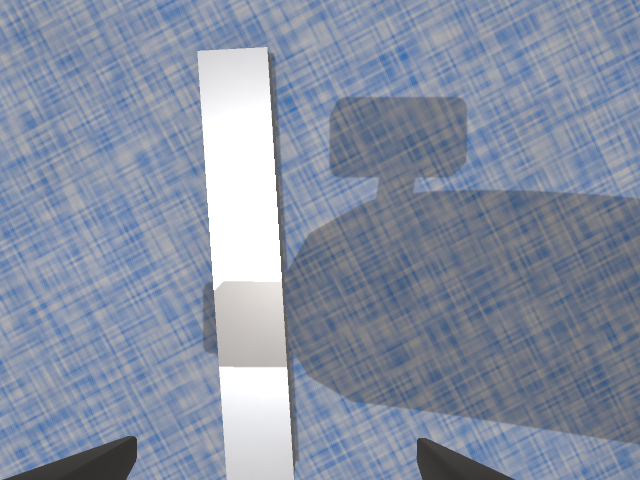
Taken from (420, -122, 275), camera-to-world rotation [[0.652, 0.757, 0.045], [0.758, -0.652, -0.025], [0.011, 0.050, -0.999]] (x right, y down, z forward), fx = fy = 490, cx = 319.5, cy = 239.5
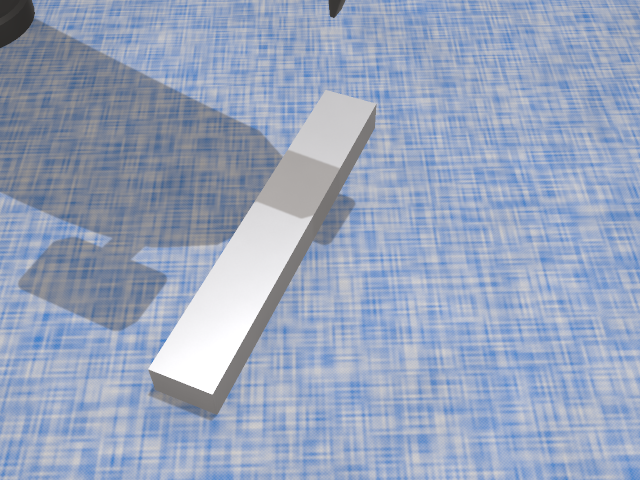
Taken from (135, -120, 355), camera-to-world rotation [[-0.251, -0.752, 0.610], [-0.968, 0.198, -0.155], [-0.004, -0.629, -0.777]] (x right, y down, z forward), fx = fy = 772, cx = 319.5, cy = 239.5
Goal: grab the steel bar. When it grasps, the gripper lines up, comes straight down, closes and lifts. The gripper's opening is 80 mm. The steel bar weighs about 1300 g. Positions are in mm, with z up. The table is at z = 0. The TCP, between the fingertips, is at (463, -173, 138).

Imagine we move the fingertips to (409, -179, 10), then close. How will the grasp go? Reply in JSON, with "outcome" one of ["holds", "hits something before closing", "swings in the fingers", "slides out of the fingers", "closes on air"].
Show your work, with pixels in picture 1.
Open fingertips: (147, 268) and (295, 269)
Their height above the table: 10 mm
Way in: clear.
The fingers overlap it by 11 mm from their tips.
Width at the pads: 35 mm
Once gripped, the pads press on it head-on.
Weight: about 1300 g
Center of mass: (249, 268), 1 mm horizontally from the middle of where it's gripped
The pads can hold that.
Answer: {"outcome": "holds"}
